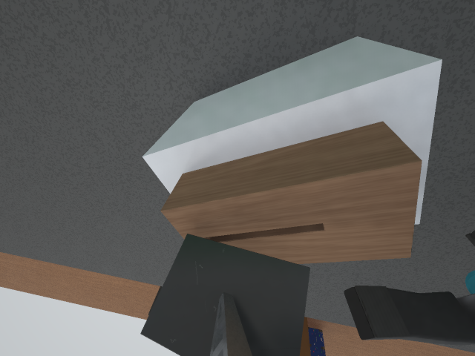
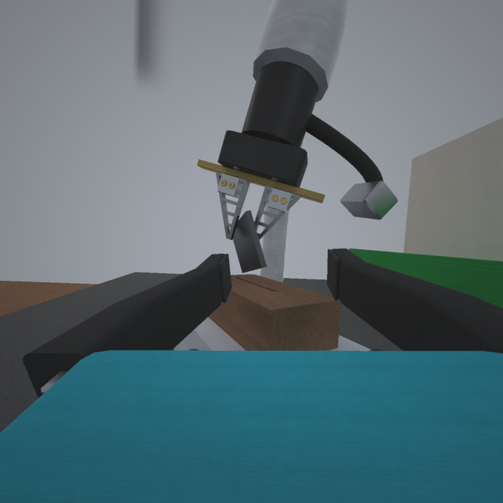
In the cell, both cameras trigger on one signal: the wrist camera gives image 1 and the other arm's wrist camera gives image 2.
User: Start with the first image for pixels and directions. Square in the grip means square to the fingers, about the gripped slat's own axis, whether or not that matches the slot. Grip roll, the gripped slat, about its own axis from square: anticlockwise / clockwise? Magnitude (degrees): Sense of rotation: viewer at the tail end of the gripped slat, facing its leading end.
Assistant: anticlockwise, 29.5°
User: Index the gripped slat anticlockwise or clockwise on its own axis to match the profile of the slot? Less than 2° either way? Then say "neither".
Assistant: anticlockwise
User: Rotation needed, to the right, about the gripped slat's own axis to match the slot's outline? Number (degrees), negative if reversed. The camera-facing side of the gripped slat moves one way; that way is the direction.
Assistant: -13.6
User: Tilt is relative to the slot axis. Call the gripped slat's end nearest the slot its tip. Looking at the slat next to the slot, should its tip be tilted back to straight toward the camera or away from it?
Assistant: Its tip should be tilted back away from the camera.
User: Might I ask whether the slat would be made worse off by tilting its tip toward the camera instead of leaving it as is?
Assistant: Yes
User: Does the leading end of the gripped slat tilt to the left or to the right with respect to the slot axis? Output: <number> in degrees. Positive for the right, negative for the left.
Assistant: 9.5
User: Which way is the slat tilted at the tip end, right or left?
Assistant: Right
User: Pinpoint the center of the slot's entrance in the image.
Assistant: [259, 234]
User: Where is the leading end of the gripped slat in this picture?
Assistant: [242, 249]
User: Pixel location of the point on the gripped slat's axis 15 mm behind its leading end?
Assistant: [233, 281]
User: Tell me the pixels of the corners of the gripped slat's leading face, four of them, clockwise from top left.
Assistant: [187, 233], [310, 267], [309, 269], [190, 236]
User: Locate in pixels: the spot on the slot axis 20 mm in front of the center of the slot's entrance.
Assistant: [256, 270]
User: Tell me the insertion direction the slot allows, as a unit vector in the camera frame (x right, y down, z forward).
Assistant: [0.16, -0.61, 0.78]
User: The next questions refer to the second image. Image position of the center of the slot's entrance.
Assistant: [253, 283]
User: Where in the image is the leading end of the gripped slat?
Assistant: [252, 270]
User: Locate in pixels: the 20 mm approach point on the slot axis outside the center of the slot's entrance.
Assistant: [254, 260]
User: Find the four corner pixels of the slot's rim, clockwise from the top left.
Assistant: [234, 277], [239, 277], [278, 291], [273, 291]
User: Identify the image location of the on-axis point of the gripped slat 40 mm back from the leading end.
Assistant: [241, 228]
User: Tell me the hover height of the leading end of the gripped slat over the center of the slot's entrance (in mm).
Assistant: 10.4 mm
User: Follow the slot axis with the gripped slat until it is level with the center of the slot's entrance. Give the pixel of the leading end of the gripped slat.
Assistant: [252, 281]
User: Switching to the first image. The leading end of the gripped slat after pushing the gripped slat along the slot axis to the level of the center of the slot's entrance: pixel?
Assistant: [245, 232]
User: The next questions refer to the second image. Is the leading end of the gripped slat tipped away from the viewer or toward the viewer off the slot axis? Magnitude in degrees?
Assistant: toward, 7.3°
